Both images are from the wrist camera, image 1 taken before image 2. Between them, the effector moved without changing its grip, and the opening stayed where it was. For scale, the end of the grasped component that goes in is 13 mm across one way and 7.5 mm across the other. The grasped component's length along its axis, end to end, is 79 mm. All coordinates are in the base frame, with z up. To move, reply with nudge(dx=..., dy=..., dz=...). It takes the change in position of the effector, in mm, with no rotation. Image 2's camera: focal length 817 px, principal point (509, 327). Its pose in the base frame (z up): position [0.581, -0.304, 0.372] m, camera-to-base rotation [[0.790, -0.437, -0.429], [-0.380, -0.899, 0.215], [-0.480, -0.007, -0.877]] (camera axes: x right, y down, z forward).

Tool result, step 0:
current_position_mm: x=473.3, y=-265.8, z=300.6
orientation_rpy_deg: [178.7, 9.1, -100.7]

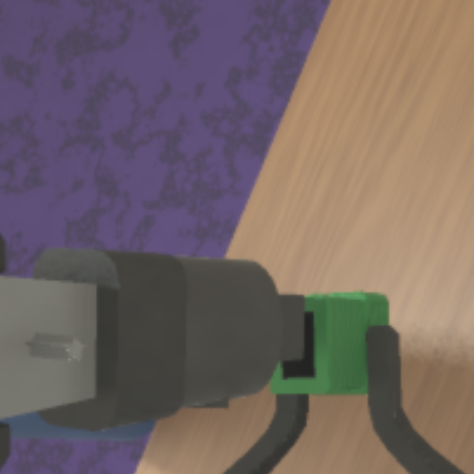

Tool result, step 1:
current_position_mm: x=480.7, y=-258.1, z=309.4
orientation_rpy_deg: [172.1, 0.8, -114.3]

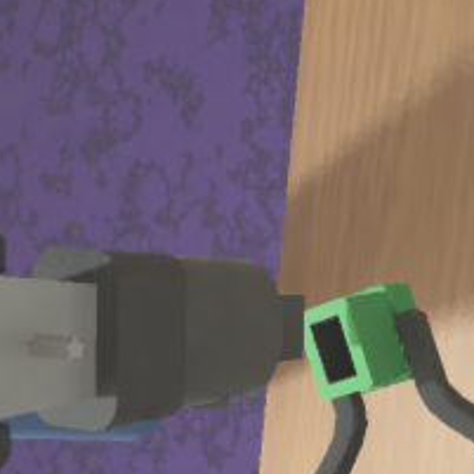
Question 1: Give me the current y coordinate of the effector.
-258.1 mm
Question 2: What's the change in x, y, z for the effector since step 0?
x=7.4, y=7.7, z=8.8
